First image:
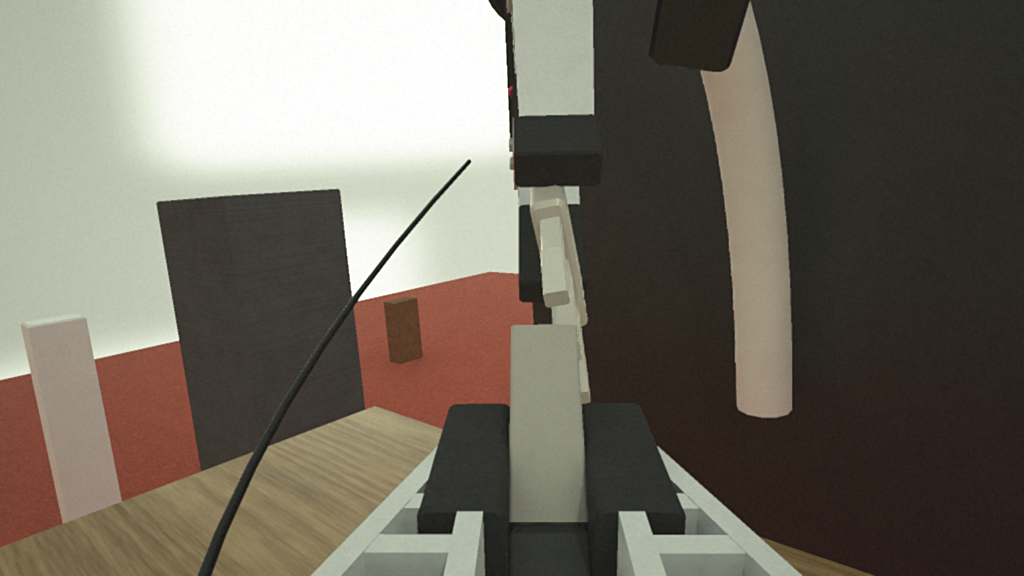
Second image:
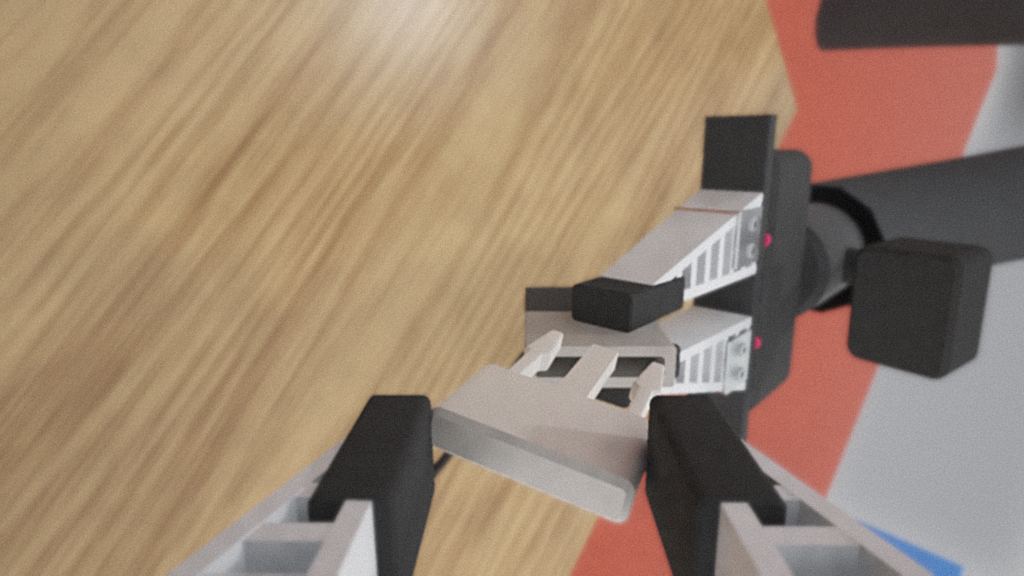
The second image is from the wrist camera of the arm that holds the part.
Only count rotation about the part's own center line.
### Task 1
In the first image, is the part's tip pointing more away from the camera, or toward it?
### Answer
toward

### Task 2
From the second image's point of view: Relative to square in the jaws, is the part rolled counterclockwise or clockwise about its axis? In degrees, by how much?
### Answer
clockwise, 11°

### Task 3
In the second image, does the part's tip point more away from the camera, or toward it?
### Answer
away

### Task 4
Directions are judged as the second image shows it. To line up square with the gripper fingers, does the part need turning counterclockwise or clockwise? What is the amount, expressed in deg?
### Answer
counterclockwise, 11°
